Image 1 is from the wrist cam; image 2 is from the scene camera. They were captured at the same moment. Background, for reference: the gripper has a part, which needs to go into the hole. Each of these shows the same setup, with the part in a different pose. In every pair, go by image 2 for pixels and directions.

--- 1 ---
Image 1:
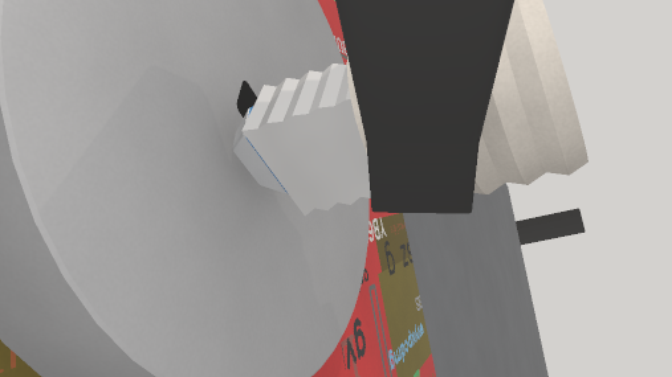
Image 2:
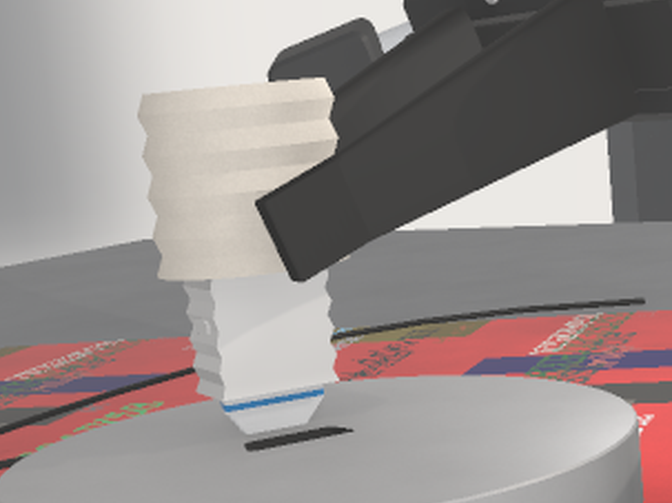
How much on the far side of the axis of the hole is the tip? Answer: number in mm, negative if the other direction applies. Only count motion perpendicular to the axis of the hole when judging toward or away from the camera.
13
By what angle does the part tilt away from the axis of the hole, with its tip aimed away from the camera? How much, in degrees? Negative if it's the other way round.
0
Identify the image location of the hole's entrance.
(295, 437)
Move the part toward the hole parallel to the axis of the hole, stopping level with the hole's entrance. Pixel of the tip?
(272, 429)

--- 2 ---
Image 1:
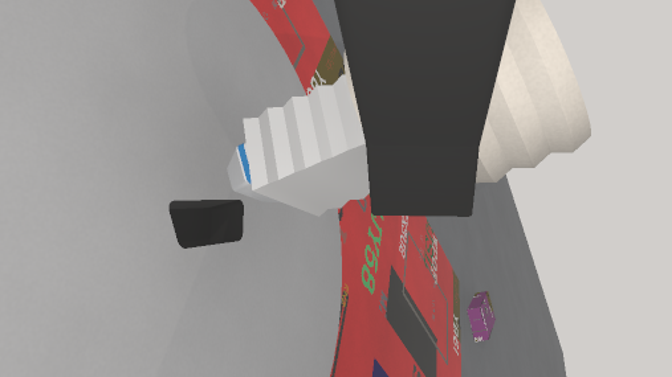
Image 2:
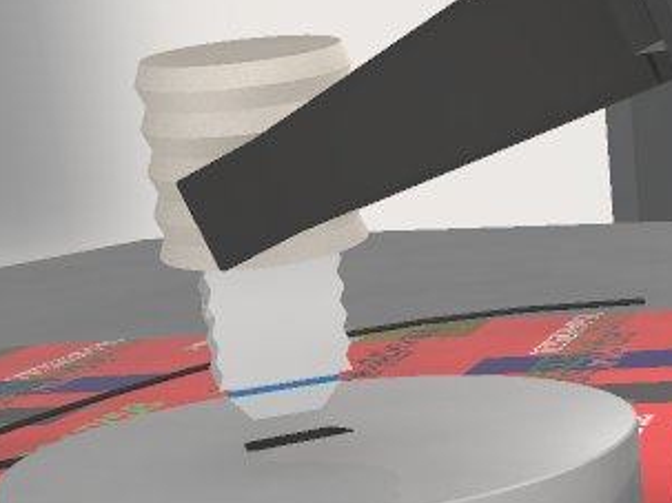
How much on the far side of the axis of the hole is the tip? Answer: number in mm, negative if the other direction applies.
-8
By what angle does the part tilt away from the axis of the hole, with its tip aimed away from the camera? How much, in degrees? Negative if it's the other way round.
8
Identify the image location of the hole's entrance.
(295, 437)
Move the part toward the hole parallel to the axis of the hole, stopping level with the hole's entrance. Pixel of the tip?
(289, 445)

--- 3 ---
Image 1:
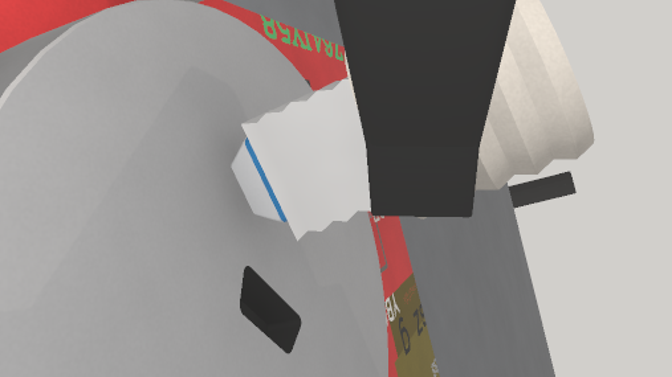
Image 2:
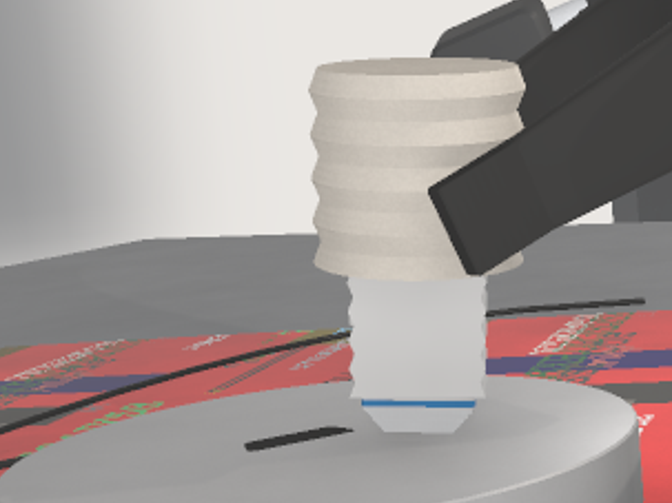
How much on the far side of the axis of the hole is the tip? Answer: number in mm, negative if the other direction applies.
-11
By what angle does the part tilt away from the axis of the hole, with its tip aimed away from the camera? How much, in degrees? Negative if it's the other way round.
6
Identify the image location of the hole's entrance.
(295, 437)
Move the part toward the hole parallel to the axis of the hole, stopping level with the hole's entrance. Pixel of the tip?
(420, 433)
